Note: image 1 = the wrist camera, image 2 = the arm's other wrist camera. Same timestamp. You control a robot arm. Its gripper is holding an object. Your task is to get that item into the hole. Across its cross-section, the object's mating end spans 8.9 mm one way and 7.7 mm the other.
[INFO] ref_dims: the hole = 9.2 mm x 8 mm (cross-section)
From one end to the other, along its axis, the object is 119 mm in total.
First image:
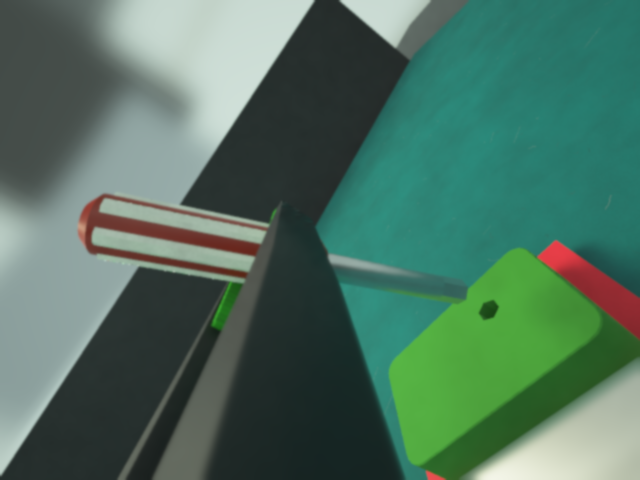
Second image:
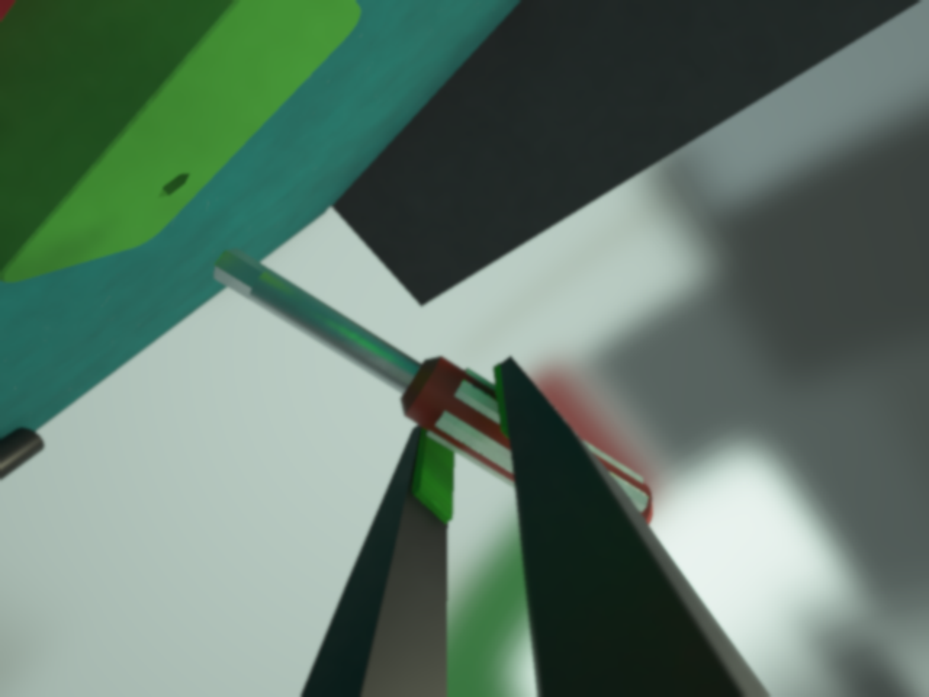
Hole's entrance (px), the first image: (488, 309)

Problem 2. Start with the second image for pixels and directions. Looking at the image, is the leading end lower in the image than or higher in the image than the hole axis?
Lower

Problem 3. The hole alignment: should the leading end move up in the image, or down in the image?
Up

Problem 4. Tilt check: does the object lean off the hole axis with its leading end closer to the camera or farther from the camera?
Farther

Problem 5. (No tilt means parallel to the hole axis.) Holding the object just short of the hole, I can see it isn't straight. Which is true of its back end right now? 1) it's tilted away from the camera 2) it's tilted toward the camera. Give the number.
2
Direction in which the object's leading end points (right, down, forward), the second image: [-0.84, -0.53, -0.08]
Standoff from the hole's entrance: 20 mm

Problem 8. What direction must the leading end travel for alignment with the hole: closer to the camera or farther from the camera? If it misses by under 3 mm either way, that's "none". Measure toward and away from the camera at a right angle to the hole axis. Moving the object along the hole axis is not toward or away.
Farther

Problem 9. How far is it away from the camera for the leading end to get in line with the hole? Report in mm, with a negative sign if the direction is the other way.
+5
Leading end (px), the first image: (461, 292)
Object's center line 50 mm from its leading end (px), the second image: (405, 374)
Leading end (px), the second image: (223, 261)
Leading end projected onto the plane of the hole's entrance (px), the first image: (500, 318)
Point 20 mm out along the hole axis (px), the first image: (451, 285)
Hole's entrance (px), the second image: (174, 185)
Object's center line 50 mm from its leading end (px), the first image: (328, 267)

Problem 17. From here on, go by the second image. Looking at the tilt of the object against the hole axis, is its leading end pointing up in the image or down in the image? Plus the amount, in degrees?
Down, 13°

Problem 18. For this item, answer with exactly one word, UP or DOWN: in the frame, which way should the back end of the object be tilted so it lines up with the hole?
DOWN
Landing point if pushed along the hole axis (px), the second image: (152, 192)
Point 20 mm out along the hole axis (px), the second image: (240, 250)
